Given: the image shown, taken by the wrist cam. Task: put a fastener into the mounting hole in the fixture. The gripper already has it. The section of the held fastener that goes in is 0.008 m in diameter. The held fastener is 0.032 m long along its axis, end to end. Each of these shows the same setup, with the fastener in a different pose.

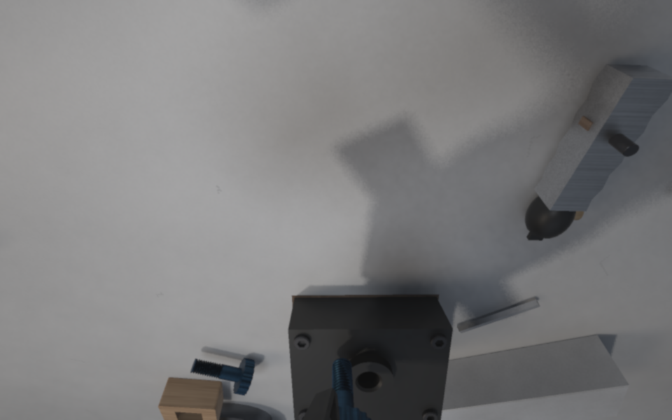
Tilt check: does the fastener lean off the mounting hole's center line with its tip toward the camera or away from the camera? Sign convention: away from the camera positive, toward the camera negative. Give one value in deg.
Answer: 0.0
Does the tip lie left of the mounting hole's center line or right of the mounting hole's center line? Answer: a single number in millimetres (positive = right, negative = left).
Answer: -10.4
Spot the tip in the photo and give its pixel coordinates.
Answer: (341, 365)
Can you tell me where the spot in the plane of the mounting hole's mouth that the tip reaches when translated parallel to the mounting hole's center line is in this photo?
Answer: (341, 364)

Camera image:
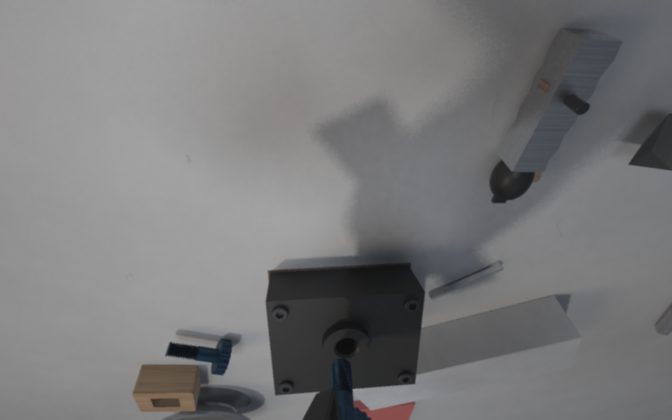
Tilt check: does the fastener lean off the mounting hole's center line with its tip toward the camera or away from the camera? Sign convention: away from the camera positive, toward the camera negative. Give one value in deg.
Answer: 2.8
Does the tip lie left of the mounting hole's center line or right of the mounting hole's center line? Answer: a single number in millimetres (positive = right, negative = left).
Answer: -3.4
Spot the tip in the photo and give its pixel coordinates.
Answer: (341, 365)
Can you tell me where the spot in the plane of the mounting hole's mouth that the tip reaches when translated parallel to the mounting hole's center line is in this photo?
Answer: (339, 351)

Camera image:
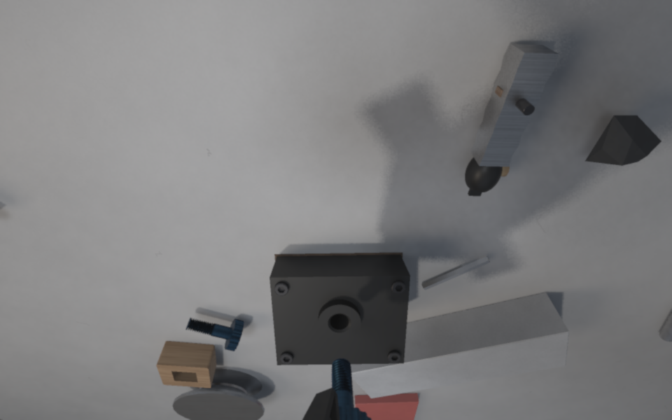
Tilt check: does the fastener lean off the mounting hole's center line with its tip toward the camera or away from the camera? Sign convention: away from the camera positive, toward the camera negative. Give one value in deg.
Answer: 0.0
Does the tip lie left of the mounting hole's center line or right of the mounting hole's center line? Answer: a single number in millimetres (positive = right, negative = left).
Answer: 0.0
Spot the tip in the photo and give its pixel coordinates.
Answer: (341, 365)
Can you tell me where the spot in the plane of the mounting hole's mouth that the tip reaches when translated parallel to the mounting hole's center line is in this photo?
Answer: (339, 323)

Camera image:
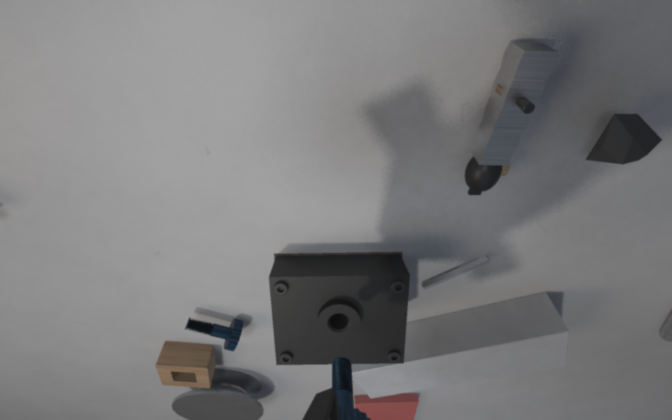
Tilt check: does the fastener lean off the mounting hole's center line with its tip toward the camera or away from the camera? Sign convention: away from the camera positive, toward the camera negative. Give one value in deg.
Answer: -1.6
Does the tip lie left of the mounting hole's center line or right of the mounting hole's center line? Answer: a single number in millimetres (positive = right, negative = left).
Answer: 0.4
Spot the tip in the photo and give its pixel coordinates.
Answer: (341, 363)
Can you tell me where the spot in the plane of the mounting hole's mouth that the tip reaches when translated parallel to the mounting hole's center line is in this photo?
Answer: (339, 322)

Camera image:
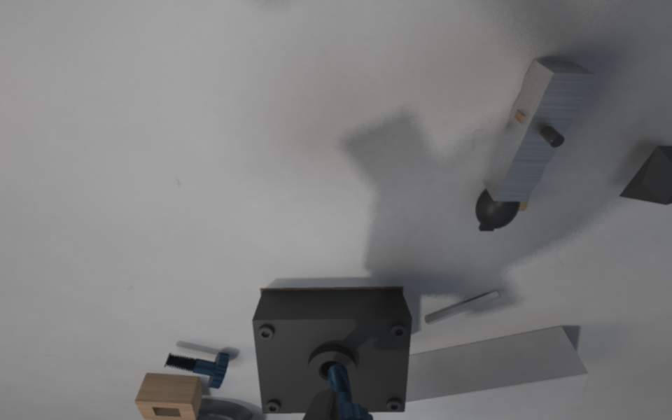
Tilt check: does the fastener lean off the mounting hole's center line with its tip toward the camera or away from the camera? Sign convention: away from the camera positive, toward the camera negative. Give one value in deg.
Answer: 6.8
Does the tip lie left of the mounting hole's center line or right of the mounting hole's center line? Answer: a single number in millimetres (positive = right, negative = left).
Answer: 2.4
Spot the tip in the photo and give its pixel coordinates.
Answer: (337, 371)
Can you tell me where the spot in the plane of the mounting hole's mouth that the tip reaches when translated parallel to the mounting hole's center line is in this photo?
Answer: (337, 363)

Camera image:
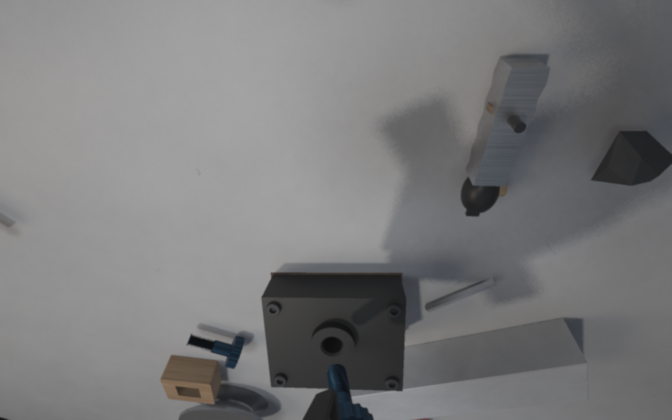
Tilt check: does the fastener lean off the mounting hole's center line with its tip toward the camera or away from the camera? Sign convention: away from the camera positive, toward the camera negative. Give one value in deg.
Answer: 5.6
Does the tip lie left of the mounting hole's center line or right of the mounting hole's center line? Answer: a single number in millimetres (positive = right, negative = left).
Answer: 2.6
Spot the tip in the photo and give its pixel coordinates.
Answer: (336, 371)
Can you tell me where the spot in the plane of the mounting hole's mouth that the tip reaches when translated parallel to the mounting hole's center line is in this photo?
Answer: (338, 341)

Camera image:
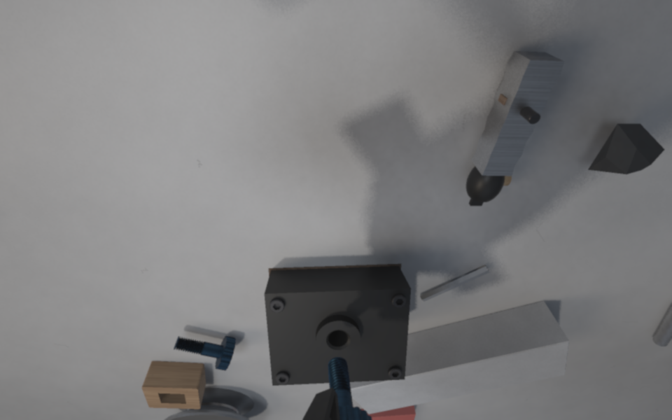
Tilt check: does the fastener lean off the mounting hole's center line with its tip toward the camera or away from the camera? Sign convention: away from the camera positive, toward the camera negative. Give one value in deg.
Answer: -2.3
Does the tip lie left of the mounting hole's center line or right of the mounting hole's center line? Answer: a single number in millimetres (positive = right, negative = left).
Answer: -1.3
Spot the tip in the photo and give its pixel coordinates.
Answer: (337, 364)
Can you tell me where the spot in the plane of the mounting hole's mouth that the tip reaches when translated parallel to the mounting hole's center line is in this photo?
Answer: (335, 334)

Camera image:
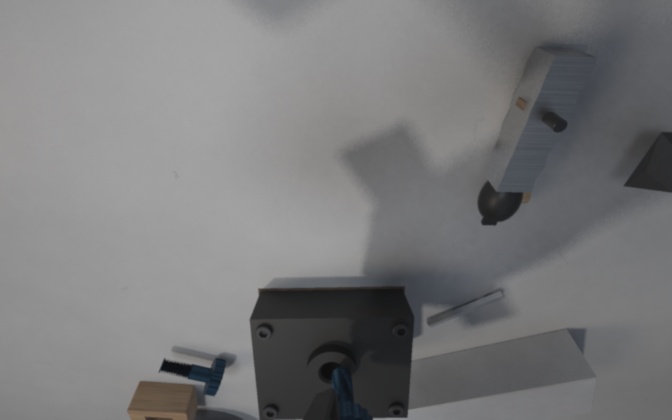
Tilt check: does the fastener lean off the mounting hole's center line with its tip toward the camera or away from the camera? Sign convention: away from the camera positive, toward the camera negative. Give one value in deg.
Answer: 7.2
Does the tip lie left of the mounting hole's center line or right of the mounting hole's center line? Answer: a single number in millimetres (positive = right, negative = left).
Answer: 3.9
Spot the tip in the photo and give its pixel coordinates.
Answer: (341, 374)
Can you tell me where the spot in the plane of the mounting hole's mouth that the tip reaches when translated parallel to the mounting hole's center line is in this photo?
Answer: (341, 373)
